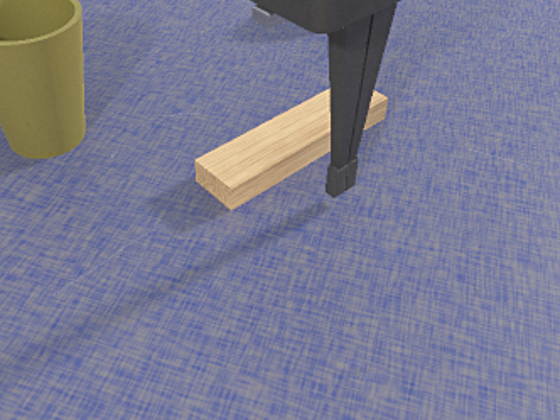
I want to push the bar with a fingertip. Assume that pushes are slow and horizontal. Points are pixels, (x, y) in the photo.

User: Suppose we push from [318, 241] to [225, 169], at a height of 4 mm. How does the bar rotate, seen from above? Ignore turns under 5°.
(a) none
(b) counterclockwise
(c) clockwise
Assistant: c

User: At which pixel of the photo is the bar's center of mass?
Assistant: [296, 137]

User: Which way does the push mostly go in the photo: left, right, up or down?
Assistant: left
